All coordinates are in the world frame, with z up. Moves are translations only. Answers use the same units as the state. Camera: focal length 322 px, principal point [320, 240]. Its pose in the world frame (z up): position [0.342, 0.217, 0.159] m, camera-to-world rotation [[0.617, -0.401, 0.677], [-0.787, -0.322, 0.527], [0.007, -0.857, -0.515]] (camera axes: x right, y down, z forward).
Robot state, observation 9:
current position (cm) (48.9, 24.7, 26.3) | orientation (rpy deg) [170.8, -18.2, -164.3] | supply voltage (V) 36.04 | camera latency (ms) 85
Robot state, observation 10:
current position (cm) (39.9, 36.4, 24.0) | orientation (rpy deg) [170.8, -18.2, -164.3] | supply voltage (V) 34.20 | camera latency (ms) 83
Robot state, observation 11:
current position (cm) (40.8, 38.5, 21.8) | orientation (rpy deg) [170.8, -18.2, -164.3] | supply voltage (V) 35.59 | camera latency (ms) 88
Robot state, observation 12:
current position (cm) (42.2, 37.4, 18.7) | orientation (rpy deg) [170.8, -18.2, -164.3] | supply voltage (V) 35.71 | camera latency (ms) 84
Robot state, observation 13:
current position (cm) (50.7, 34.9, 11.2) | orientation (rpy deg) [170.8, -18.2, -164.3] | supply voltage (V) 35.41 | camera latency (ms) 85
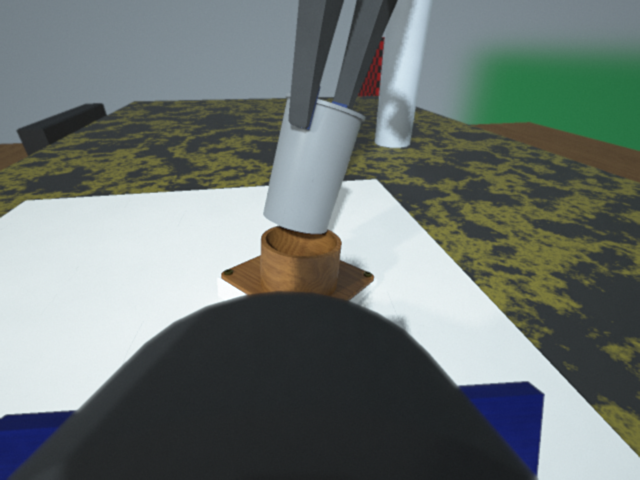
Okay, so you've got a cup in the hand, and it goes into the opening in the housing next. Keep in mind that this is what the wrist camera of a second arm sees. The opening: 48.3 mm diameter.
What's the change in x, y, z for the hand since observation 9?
(1.8, 10.2, -15.1)

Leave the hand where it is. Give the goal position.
(50.7, 34.9, 11.2)
